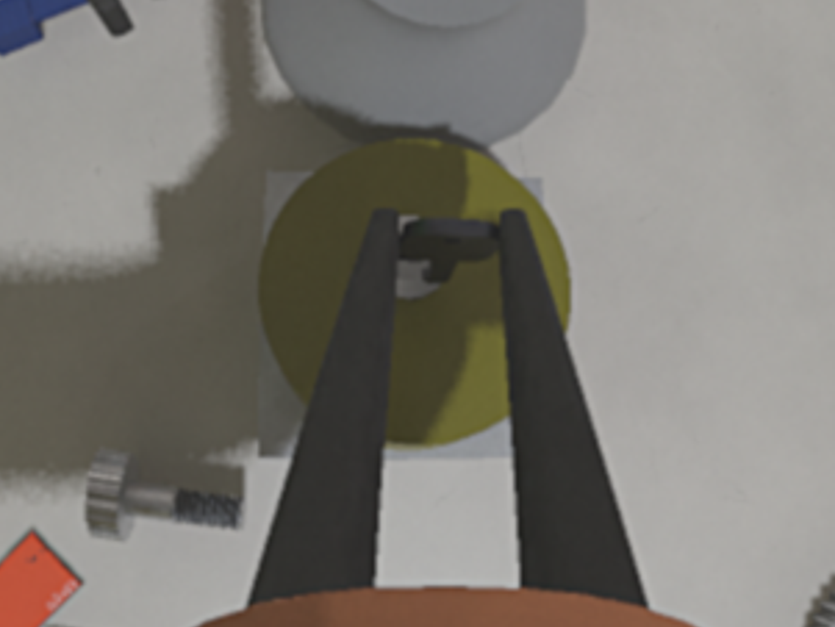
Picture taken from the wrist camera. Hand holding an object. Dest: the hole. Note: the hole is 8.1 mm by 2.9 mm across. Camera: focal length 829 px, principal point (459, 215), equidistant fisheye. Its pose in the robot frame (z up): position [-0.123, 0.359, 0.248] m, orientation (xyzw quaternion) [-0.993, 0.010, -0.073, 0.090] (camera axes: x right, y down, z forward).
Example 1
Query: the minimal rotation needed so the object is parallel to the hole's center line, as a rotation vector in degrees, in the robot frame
[0, 0, 0]
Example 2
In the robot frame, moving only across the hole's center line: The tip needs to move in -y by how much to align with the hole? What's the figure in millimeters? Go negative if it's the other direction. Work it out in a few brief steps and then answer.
Move right ≈ -8.3 mm, along [0.93, -0.37, 0.05]
Move away from the camera ≈ 5.4 mm, along [0.37, 0.92, -0.14]
y: -8.3 × -0.37 + 5.4 × 0.92 = 8.0 mm
Final answer: -8.0
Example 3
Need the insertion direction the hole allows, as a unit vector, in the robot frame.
[0.00, -0.14, -0.99]
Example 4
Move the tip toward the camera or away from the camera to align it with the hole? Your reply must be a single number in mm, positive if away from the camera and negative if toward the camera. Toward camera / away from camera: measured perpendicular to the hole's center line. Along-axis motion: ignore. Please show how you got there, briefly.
Tip at (432, 279), hole at (408, 256)
Gap along the axis ≈ 5.5 mm
Pushed straight in, it lands at (429, 284)
Its miss has a component of 18.6 px toward the camera
Scale that way ≈ 3.47 px/mm
Offset = 18.6 / 3.47 = 5.4 mm
Final answer: 5.4
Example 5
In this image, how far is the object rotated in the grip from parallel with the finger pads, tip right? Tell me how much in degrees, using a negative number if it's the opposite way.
-7
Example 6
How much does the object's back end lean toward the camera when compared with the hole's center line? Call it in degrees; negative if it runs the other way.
0
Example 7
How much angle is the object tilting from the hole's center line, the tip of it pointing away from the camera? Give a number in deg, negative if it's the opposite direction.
0
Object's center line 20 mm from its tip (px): (440, 259)
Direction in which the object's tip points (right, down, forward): [-0.14, 0.32, 0.94]
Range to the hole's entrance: 23.0 cm
